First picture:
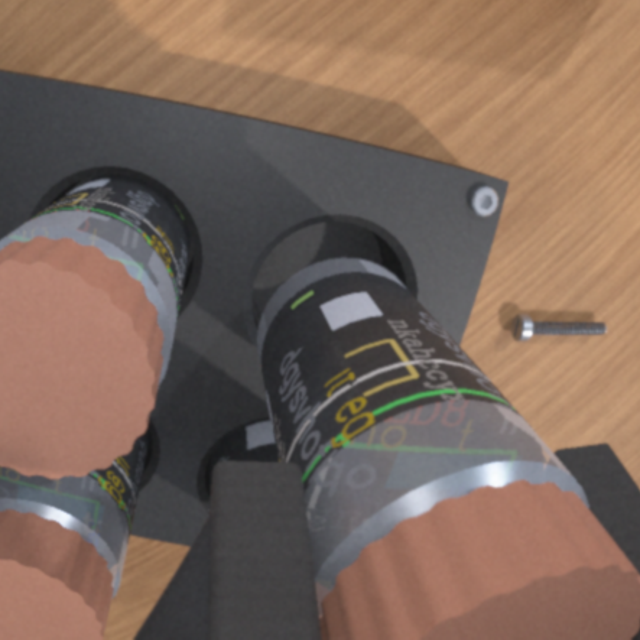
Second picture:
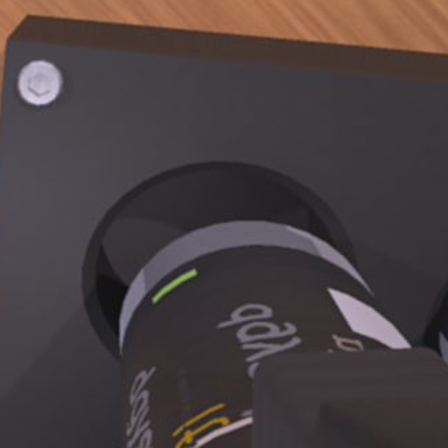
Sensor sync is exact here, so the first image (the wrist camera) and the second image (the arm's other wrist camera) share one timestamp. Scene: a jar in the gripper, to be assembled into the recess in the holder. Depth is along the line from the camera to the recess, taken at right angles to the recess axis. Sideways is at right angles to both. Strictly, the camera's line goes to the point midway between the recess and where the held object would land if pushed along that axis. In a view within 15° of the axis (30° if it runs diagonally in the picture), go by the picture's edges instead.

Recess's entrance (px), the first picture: (332, 302)
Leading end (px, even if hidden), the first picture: (336, 332)
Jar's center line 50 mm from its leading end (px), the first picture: (413, 488)
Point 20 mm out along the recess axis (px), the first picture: (352, 339)
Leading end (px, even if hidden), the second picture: (241, 327)
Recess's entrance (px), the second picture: (214, 286)
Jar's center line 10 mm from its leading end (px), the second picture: (253, 364)
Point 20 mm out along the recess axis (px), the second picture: (229, 356)
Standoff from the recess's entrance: 11 mm
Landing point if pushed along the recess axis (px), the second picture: (231, 292)
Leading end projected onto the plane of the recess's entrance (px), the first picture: (327, 313)

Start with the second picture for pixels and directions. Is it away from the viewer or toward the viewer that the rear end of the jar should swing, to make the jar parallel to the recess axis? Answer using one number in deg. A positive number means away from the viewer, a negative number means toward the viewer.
1

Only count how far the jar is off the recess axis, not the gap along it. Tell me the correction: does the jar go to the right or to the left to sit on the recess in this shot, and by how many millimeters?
To the left, 2 millimeters

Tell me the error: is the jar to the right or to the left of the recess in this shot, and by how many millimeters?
To the right, 2 millimeters

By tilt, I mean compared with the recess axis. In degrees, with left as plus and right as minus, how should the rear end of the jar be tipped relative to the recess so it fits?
+2°

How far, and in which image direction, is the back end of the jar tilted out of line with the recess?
2° to the right

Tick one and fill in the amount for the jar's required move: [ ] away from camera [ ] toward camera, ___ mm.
Toward camera, 1 mm

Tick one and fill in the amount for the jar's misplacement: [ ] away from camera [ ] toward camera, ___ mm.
Away from camera, 1 mm
